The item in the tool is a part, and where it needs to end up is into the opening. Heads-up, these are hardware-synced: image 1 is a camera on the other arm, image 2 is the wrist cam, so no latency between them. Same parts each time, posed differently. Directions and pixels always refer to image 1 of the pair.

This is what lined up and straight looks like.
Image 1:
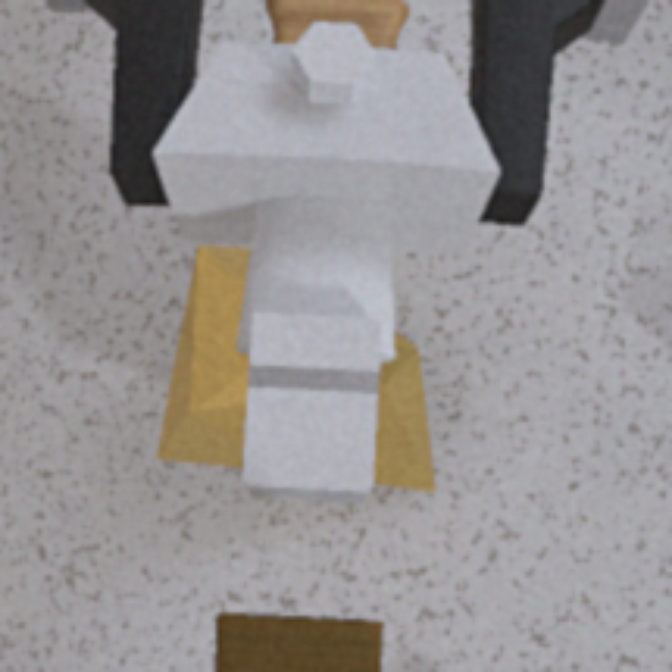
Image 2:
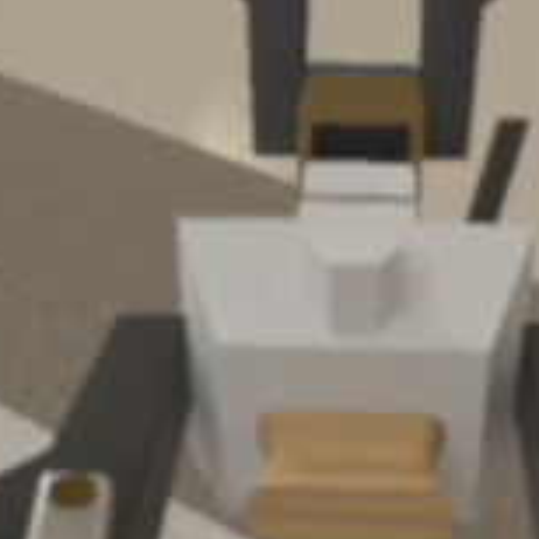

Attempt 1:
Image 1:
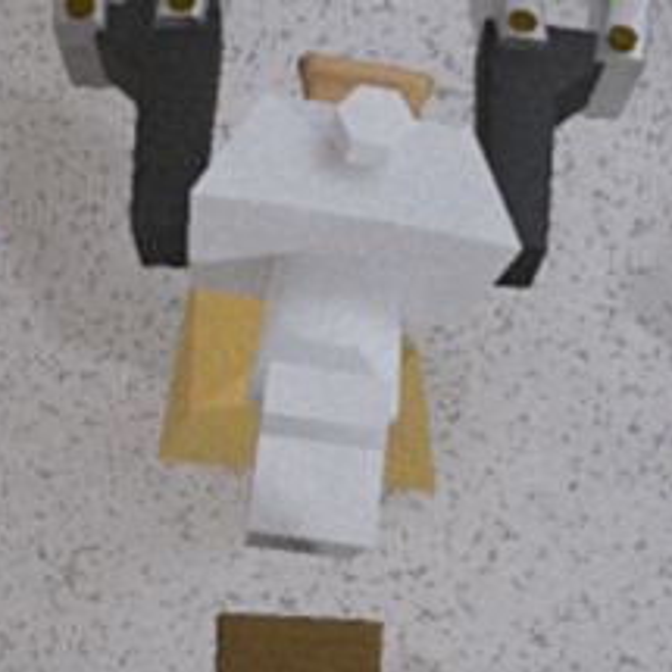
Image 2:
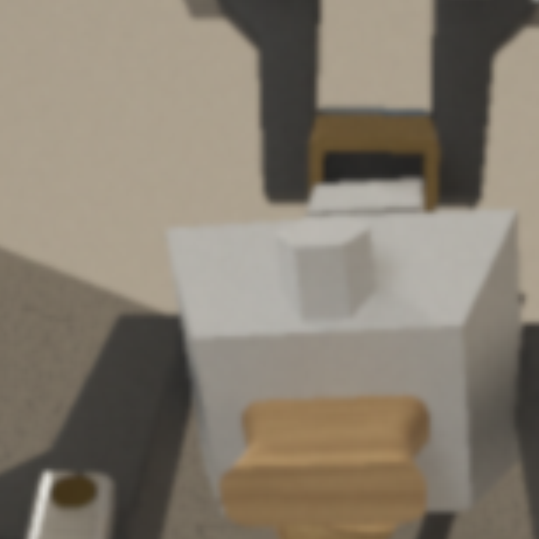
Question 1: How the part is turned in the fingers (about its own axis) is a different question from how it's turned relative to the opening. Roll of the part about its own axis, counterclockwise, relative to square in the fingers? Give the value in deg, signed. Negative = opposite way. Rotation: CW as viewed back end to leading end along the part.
6

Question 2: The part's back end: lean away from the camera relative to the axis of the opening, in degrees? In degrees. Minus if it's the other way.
4

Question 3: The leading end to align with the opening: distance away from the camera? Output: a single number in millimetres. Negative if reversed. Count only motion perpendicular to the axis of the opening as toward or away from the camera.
-2.2

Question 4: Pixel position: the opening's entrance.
(300, 616)

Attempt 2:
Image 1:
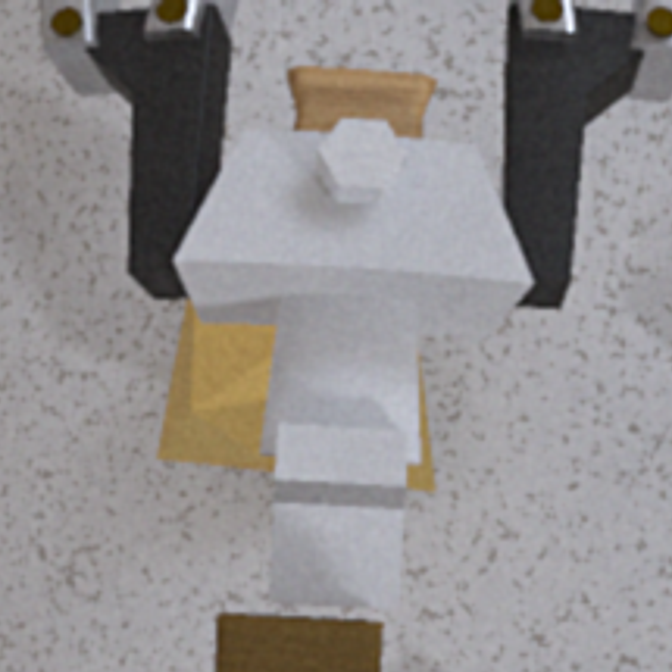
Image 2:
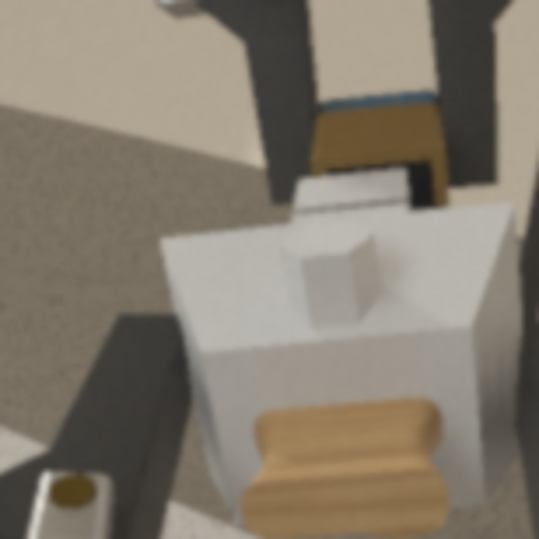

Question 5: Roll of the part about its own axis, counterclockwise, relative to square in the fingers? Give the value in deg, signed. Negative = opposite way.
8

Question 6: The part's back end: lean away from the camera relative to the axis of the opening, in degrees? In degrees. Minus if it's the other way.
-3

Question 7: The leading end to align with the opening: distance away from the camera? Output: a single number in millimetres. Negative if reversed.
-0.2

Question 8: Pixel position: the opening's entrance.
(300, 616)

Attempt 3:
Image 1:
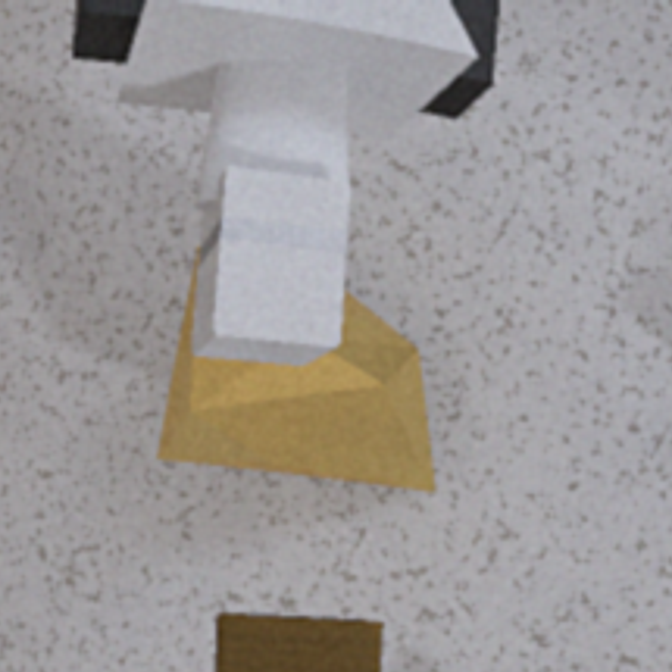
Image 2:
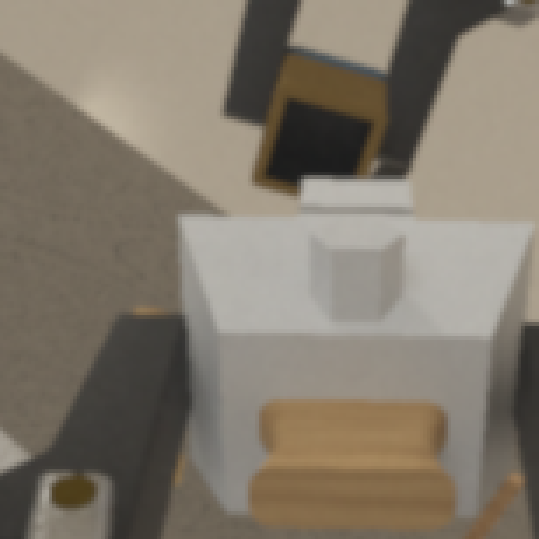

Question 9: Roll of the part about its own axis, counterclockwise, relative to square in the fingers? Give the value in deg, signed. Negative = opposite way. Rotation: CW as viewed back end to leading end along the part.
0

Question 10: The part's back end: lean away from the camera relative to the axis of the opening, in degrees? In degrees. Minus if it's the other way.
-3

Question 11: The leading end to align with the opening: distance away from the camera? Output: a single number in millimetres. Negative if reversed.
1.9

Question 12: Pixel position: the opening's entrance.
(300, 616)

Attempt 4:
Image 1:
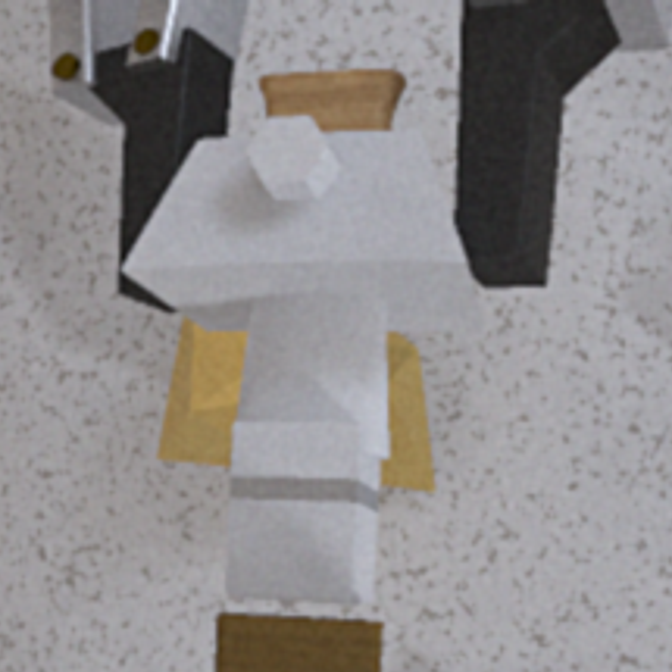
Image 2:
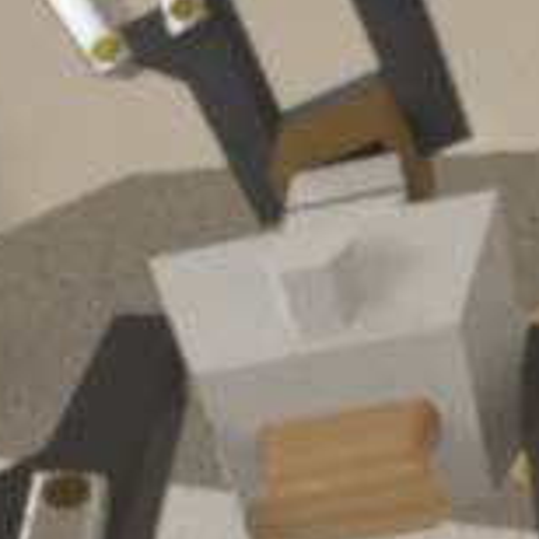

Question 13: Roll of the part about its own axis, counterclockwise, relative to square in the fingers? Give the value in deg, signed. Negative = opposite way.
14

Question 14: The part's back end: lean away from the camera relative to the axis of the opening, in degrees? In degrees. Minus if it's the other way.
-1

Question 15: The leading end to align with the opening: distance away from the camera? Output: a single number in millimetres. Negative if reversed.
-0.1

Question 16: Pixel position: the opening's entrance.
(300, 616)

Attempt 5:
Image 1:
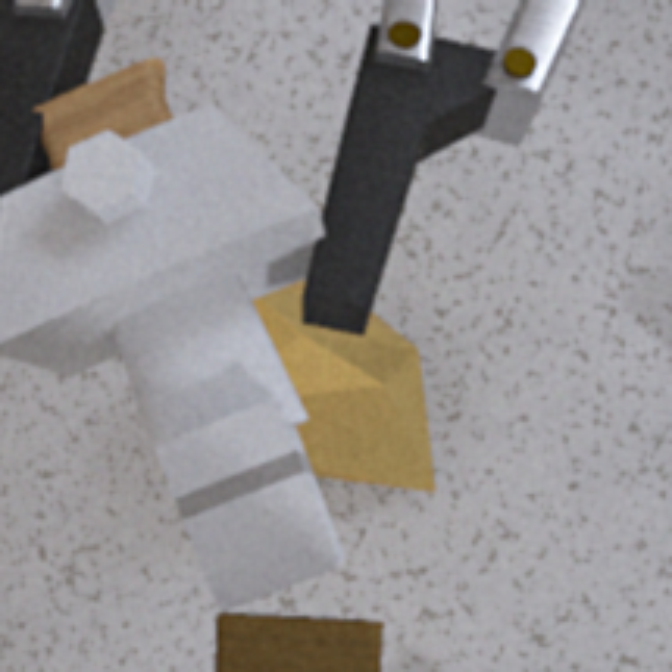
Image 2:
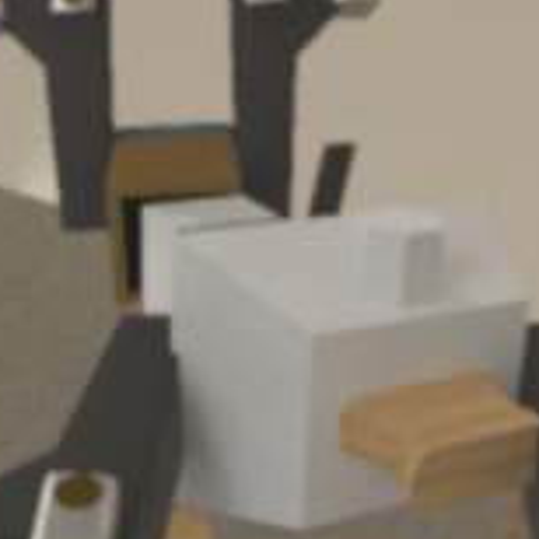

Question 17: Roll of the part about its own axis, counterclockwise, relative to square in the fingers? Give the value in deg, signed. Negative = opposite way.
-3

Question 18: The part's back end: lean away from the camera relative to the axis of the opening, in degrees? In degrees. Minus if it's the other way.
-4

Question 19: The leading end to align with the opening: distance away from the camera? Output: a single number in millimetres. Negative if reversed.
0.4

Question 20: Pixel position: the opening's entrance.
(300, 616)
